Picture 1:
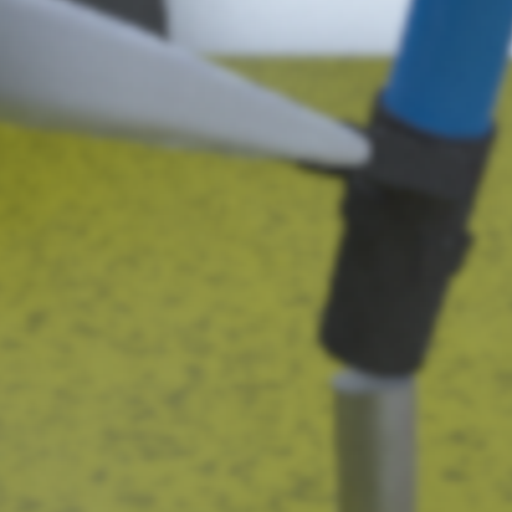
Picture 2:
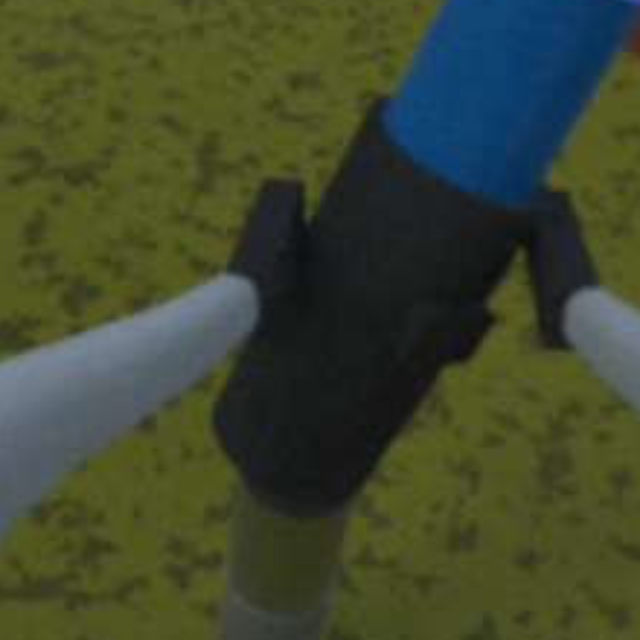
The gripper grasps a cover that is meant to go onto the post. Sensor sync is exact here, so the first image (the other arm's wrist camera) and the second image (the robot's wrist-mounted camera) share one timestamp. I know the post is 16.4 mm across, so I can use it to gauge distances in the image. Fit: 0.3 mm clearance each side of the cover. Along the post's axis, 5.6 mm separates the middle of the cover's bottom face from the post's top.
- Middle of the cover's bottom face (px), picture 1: (370, 348)
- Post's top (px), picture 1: (373, 379)
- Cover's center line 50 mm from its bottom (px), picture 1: (442, 93)
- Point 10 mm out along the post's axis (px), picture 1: (372, 328)
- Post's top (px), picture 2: (300, 467)
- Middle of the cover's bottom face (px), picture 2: (290, 442)
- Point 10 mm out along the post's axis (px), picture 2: (308, 425)
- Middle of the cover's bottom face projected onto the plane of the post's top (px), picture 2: (286, 465)
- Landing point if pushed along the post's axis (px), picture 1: (371, 376)
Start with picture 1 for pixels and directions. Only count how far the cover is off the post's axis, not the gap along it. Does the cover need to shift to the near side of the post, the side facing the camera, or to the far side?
near
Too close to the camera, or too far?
Too far.
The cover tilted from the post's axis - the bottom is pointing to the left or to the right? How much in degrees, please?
Left, 15 degrees
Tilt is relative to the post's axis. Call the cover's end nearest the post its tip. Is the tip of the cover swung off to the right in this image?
No.
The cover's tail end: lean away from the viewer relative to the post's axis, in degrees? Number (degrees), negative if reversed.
-14
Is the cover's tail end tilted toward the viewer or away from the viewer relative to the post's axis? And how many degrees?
Toward, 14 degrees
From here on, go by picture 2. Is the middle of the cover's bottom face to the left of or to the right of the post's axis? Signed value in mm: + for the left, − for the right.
1.9
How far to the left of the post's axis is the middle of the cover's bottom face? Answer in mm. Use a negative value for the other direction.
1.9
